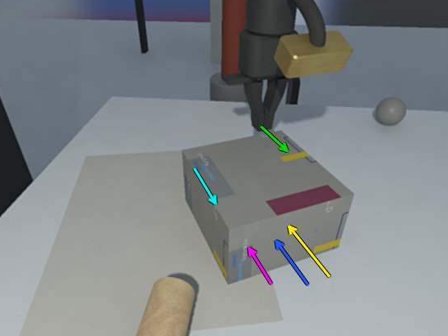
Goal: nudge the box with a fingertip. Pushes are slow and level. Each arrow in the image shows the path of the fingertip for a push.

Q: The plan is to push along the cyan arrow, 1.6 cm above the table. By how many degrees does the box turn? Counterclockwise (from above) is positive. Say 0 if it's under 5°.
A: 11
